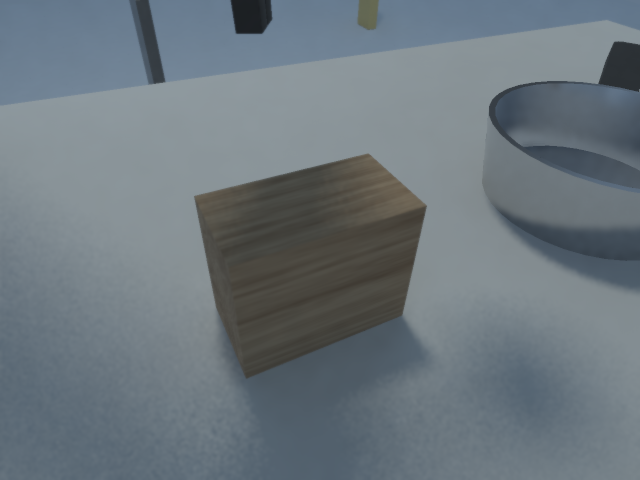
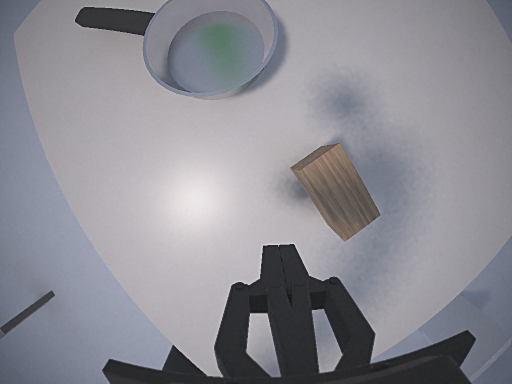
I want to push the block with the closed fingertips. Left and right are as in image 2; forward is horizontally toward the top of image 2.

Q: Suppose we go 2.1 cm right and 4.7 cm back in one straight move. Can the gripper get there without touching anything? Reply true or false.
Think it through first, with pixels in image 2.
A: Path of the gripper's tip: (278, 252) to (306, 312)
Height above the table: 9.6 cm to 9.6 cm
Nothing is in the way.
Answer: true
